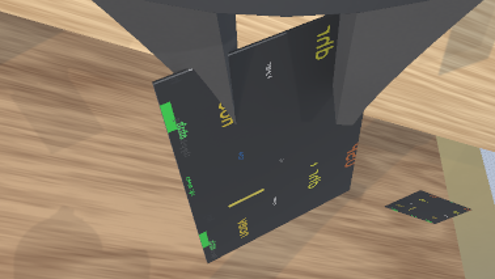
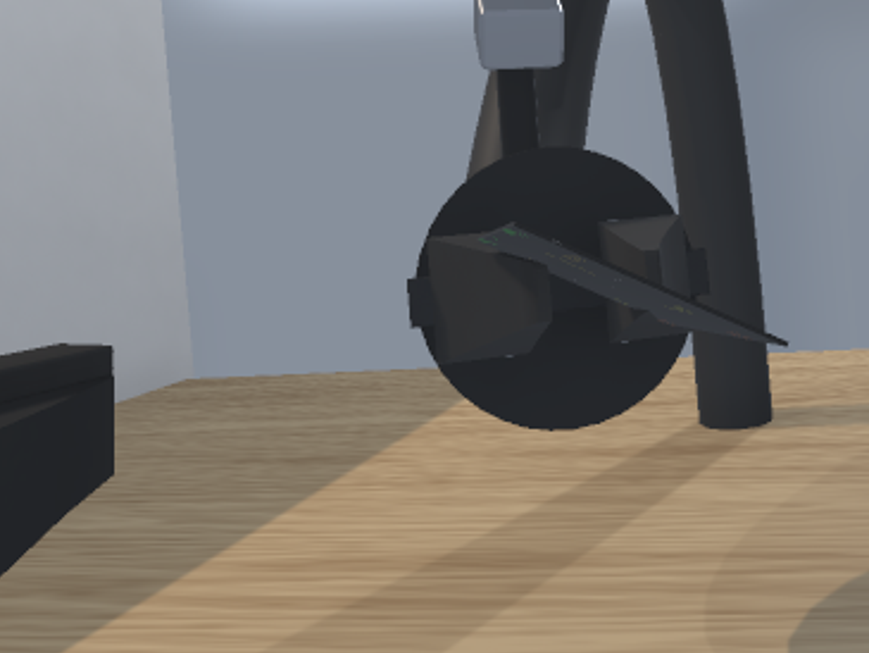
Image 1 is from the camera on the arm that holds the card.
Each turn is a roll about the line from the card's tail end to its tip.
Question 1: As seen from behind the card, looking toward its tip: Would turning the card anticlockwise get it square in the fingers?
no
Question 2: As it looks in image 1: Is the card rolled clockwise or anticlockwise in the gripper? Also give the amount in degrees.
anticlockwise, 29°
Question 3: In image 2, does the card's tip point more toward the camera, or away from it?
toward
